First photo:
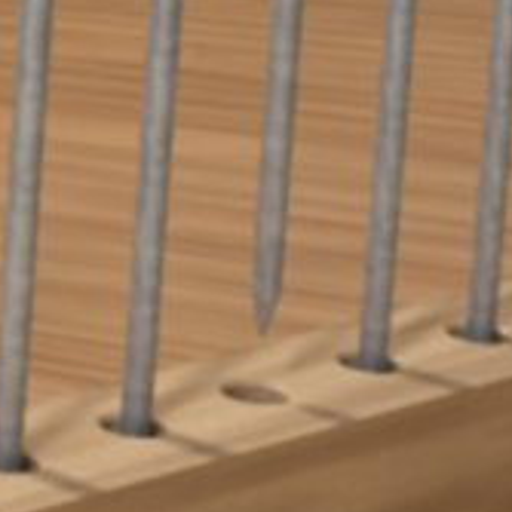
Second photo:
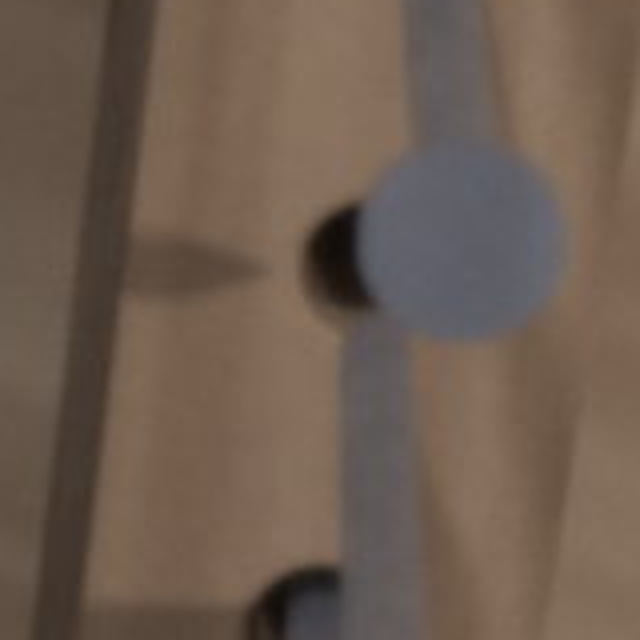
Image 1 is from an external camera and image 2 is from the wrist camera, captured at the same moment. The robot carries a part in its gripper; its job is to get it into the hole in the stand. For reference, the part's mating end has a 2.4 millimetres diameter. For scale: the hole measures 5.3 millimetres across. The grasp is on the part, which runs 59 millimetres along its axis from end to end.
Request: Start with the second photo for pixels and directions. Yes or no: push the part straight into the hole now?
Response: Yes. It's lined up and straight, so push it straight in.
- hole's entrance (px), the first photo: (257, 392)
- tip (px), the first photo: (261, 336)
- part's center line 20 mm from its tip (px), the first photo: (280, 89)
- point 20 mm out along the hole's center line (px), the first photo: (276, 145)
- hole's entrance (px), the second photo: (373, 275)
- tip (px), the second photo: (374, 318)
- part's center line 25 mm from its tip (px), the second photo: (383, 605)
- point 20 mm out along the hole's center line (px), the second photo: (378, 482)
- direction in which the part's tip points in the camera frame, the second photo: [-0.01, -0.34, 0.94]
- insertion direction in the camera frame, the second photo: [-0.01, -0.34, 0.94]
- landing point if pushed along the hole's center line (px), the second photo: (373, 275)
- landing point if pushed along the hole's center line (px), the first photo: (257, 392)
